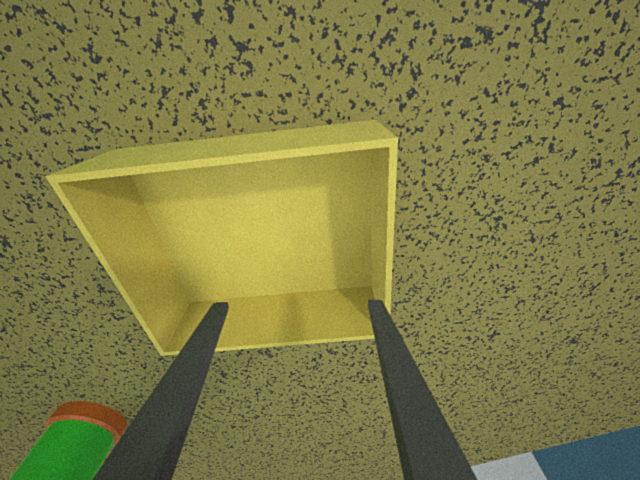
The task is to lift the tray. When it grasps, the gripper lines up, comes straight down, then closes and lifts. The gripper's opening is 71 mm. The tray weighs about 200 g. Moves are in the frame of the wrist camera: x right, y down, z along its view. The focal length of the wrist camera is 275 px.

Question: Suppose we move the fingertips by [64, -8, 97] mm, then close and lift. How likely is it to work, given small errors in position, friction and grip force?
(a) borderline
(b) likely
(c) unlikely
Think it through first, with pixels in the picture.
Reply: Open fingertips: [340, 268] and [422, 267]
Their height above the table: 12 mm
Way in: clear.
The fingers overlap it by 47 mm from their tips.
Width at the pads: 4 mm
Once gripped, the pads press on it head-on.
Weight: about 200 g
Center of mass: [261, 241], 99 mm horizontally from the middle of where it's gripped
The pads can hold that.
Answer: b

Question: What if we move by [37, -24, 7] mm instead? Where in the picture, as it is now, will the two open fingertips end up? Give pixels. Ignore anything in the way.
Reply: [301, 255] and [434, 254]

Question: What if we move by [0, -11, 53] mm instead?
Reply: [253, 270] and [354, 268]

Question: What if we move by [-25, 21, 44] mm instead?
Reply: [213, 321] and [319, 319]

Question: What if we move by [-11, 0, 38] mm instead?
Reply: [230, 290] and [340, 288]
